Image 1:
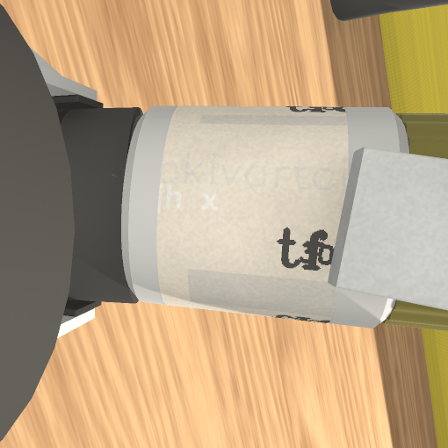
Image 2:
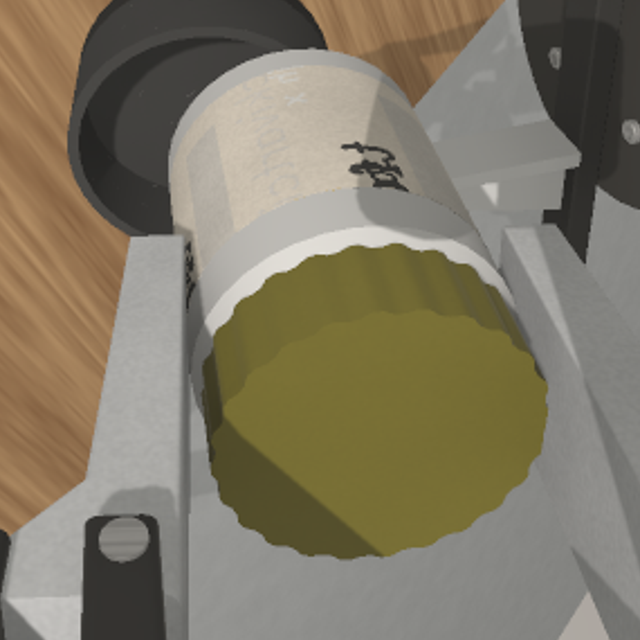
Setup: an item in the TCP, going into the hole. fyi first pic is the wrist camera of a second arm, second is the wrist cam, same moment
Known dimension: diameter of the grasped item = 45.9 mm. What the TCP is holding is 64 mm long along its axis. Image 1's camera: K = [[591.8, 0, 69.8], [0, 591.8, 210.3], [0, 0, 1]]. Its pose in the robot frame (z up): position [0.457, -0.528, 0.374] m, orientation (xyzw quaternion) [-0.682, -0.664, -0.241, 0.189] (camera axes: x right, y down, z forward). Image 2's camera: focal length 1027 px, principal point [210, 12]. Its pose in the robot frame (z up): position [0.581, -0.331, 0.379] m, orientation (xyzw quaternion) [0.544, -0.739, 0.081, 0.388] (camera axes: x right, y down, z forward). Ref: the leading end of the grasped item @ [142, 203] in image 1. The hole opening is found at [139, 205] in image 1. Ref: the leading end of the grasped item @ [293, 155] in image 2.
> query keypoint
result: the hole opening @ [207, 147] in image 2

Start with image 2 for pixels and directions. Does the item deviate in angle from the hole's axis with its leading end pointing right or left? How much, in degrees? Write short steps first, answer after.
Leading end at [293, 155]
50 mm back along its center line: [356, 361]
If it were straight, that would be at [326, 375]
The difference has a component of 31.1 px right
At about 7.26 px/mm, that's 31.1 / 7.26 = 4.3 mm
Its tail end leans asin(4.3 / 50) = 5° that way, so its leading end points left
Answer: 5° left
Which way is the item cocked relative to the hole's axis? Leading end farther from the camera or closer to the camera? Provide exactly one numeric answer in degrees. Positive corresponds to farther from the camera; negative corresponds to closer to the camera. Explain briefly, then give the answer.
Leading end at [293, 155]
50 mm back along its center line: [356, 361]
If it were straight, that would be at [326, 375]
The difference has a component of 10.3 px closer to the camera
At about 5.11 px/mm, that's 10.3 / 5.11 = 2.0 mm
Its tail end leans asin(2.0 / 50) = 2° that way, so its leading end points farther from the camera
Answer: 2
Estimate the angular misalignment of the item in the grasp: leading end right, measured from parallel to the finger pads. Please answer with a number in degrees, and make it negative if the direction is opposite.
-5
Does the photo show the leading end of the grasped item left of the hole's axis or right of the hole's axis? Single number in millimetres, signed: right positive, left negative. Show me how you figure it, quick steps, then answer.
Leading end at [293, 155], hole at [207, 147]
Gap along the axis ≈ 2.9 mm
Pushed straight in, it lands at [292, 146]
Its miss has a component of 85.0 px right
Scale that way ≈ 5.45 px/mm
Offset = 85.0 / 5.45 = 15.6 mm
Answer: 15.6
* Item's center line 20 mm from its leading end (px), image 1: [229, 209]
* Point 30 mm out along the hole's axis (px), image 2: [210, 262]
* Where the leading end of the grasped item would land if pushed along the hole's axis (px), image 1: [130, 203]
